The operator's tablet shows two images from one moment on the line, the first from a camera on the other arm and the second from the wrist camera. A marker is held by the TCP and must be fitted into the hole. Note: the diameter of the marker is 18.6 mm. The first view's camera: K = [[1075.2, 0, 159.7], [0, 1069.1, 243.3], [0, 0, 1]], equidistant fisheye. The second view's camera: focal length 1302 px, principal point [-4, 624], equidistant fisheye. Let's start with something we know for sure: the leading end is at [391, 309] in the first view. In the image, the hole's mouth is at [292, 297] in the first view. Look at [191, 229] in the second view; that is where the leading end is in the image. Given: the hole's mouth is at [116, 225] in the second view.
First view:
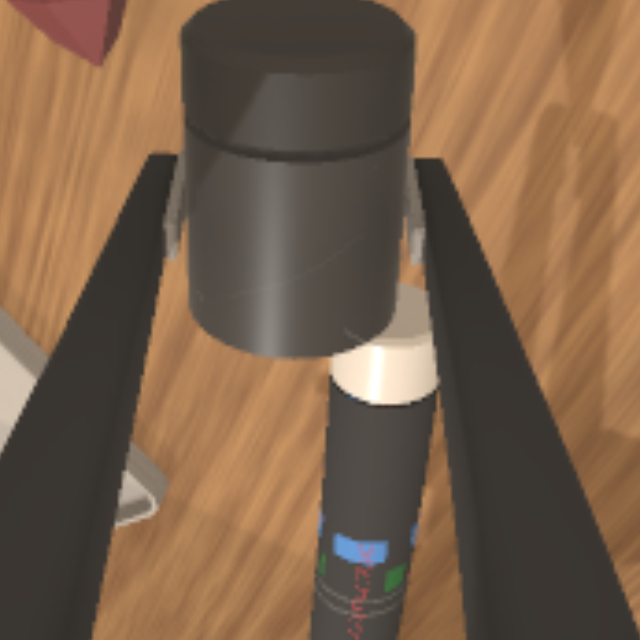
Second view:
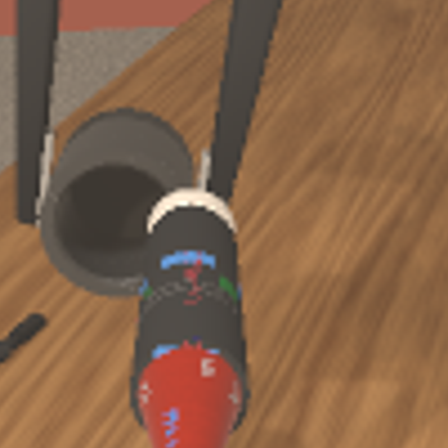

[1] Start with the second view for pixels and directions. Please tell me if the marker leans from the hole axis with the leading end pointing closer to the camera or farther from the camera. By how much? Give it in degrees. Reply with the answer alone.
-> 0°

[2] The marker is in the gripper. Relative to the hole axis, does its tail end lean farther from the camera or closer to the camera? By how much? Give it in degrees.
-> 0°

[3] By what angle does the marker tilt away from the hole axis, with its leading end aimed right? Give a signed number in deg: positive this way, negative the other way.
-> 0

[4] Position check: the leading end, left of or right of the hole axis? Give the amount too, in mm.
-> 16 mm right

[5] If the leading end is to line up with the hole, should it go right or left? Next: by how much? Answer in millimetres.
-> 16 mm left
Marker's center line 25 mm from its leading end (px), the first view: [379, 427]
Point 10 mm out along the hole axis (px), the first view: [290, 347]
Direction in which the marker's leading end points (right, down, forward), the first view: [-0.04, -0.86, -0.51]
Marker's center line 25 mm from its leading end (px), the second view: [191, 265]
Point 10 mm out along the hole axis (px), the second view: [113, 238]
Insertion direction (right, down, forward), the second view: [0.14, -0.56, 0.82]
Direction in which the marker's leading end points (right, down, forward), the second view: [0.14, -0.56, 0.82]
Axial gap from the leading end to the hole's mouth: 1 mm
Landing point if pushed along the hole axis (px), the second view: [191, 228]
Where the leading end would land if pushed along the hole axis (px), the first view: [391, 305]
